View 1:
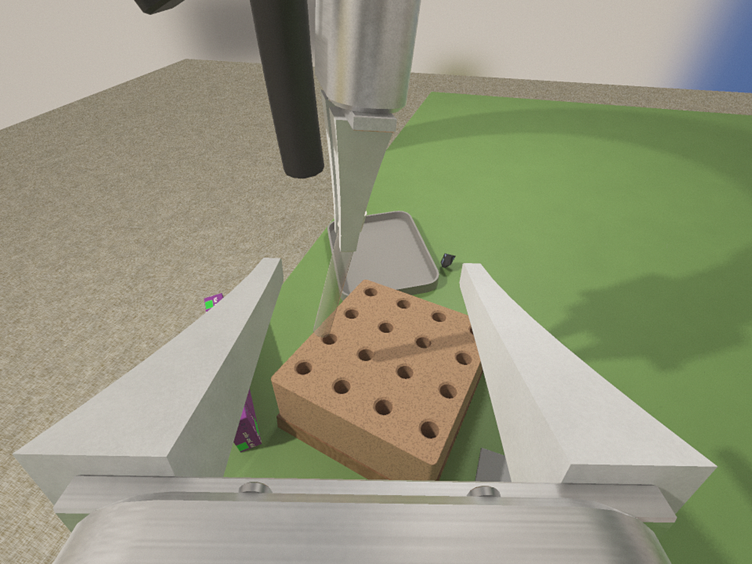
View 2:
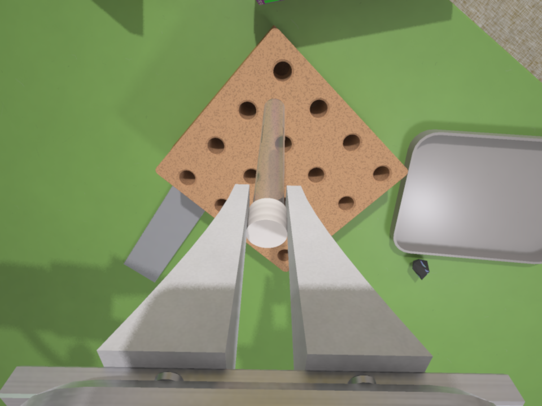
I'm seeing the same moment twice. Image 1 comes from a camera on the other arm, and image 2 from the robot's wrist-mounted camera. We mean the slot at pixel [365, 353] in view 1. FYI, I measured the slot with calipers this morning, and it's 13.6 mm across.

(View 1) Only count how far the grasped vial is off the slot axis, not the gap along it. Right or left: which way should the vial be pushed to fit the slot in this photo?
It should be pushed to the right.
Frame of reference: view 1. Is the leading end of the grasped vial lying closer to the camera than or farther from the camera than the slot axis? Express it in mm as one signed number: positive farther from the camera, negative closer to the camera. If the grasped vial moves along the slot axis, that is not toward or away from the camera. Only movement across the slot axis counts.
-12.3
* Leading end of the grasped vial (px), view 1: (321, 331)
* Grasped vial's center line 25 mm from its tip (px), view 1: (328, 307)
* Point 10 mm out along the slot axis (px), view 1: (365, 346)
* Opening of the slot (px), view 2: (283, 144)
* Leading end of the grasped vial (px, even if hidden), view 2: (274, 107)
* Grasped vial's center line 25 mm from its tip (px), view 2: (273, 127)
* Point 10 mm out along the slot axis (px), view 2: (283, 148)
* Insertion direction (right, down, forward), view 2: [0.01, -0.45, 0.89]
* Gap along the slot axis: 43.8 mm
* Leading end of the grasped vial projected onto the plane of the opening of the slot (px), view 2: (274, 97)
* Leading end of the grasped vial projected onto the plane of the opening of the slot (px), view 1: (325, 368)
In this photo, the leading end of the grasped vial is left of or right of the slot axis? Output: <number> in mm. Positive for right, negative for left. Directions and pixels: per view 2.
-7.2
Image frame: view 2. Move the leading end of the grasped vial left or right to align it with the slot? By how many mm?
7.2 mm right
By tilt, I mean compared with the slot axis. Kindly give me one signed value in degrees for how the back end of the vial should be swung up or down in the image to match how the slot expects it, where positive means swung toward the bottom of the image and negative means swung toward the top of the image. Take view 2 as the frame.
-15°
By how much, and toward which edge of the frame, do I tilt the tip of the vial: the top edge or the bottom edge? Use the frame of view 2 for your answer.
15° toward the bottom edge
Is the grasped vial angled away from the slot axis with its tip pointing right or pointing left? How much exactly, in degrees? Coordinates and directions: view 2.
1° right
